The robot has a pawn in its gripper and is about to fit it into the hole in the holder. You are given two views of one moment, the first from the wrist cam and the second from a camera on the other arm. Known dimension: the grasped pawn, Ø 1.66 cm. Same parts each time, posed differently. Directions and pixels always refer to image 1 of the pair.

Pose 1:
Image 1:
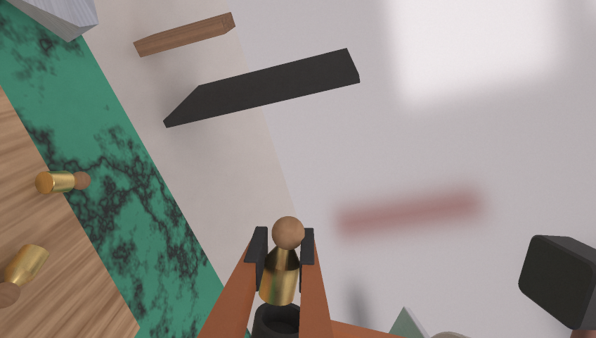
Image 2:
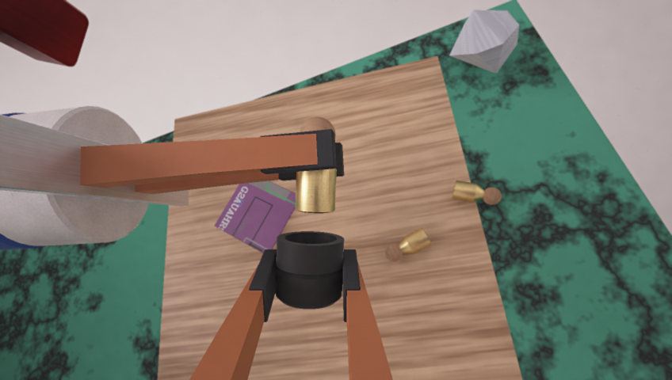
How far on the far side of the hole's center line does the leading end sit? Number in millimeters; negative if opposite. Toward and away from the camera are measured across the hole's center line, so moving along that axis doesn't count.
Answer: 0
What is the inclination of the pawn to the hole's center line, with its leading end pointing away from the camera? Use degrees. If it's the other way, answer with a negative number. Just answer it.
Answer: 0.0
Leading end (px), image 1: [276, 295]
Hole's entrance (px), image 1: [283, 318]
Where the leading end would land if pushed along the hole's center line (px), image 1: [272, 315]

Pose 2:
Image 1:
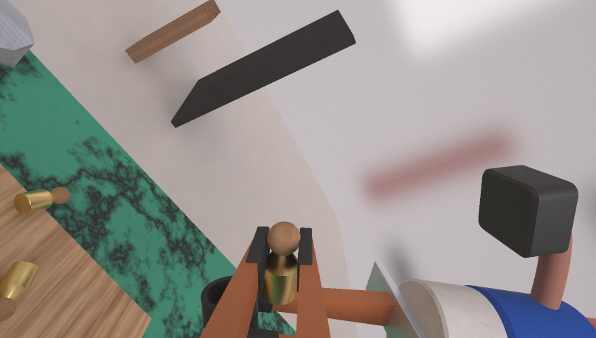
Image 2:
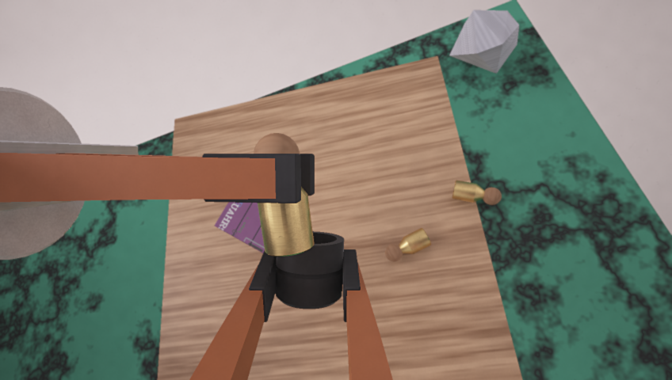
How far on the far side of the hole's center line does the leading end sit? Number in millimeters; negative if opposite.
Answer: -7
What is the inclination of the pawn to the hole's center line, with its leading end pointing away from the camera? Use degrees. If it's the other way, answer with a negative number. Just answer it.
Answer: 9.0
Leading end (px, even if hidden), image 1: [279, 292]
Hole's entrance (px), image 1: [229, 291]
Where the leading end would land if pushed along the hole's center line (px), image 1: [279, 295]
